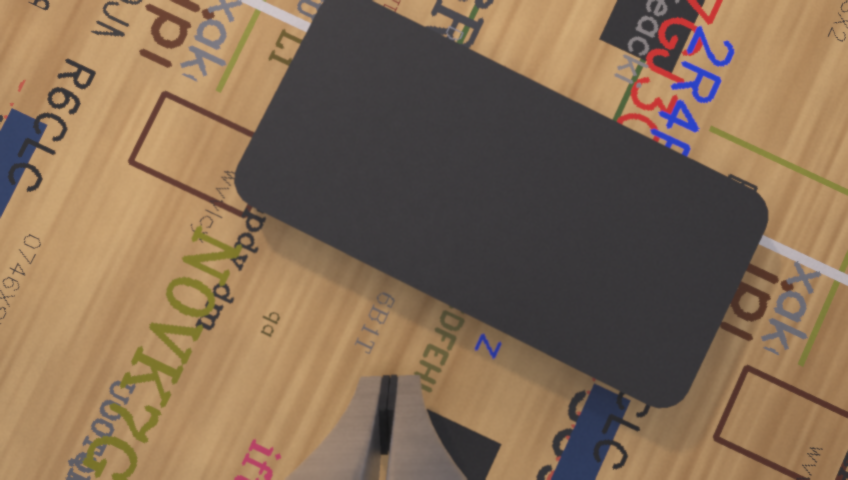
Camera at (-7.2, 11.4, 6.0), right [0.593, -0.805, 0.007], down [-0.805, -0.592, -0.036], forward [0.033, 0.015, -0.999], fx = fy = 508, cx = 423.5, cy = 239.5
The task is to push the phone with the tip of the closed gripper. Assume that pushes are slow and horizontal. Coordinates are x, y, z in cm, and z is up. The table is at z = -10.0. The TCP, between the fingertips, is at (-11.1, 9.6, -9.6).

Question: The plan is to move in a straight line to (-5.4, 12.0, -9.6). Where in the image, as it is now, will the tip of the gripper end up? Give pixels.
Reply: (436, 198)

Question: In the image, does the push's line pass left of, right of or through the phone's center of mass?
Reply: Left of it

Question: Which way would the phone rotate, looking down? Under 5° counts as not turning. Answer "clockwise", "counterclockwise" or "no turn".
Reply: clockwise

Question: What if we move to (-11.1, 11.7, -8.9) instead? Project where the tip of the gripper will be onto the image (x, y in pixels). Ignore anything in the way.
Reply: (332, 359)

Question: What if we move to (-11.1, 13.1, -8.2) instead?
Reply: (285, 333)

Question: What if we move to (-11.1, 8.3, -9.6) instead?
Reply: (425, 421)

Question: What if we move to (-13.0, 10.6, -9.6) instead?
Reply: (328, 425)

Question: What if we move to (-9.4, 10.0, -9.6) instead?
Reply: (411, 341)
